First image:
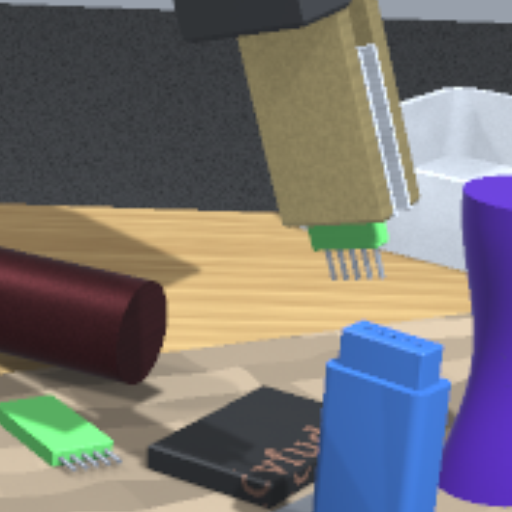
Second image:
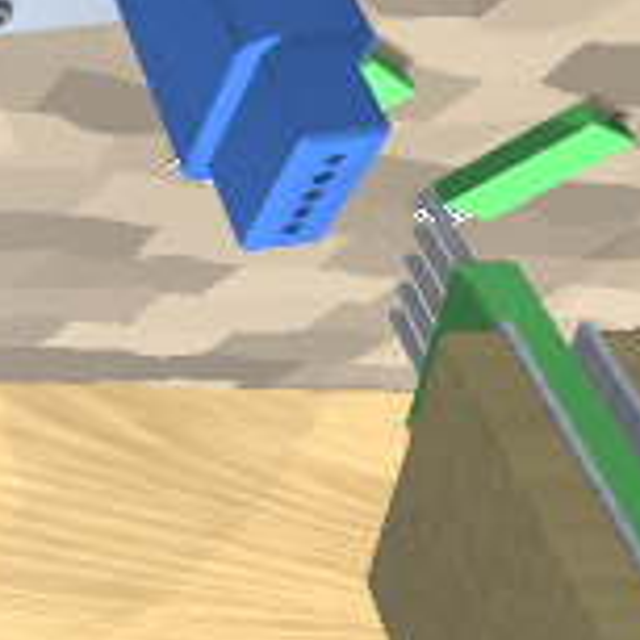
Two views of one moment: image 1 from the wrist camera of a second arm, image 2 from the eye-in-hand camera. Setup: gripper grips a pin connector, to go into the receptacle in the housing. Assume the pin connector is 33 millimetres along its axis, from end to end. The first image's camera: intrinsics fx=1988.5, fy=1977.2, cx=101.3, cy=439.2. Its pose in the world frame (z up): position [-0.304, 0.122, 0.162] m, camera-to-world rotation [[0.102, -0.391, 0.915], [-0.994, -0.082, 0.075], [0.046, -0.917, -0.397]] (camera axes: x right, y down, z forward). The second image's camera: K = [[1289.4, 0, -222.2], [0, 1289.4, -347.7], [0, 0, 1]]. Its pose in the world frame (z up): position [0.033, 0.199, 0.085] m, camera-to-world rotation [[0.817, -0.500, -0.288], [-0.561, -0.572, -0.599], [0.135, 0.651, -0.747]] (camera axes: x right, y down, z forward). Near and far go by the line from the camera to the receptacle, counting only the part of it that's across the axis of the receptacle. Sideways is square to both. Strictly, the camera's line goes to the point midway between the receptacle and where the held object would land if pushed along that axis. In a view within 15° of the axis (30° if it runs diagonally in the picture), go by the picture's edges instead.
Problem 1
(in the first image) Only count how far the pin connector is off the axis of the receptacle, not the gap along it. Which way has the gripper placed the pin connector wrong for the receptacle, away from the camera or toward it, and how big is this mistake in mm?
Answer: Away from the camera, 5 mm.
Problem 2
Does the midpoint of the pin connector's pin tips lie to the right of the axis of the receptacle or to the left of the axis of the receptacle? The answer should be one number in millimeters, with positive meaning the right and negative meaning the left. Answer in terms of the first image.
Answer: -7
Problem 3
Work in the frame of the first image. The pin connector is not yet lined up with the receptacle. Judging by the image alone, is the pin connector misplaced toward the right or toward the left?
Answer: Toward the left
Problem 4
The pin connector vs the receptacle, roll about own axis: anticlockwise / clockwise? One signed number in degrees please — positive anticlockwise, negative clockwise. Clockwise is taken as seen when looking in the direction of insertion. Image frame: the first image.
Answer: 0
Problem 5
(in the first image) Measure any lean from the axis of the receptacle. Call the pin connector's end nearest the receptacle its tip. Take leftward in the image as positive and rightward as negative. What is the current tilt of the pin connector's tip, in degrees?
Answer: -18°
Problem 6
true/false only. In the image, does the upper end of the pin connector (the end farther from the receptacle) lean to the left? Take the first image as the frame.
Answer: true
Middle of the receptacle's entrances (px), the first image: (392, 335)
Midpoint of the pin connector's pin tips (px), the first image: (358, 278)
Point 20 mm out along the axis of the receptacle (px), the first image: (404, 223)
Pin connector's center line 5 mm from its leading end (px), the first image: (351, 251)
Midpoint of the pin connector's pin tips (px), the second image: (412, 258)
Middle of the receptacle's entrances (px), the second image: (314, 196)
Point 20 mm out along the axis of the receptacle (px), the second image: (462, 516)
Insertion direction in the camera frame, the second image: [-0.14, -0.65, 0.75]
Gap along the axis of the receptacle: 8 mm
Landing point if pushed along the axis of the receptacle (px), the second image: (352, 137)
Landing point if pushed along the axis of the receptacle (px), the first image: (353, 323)
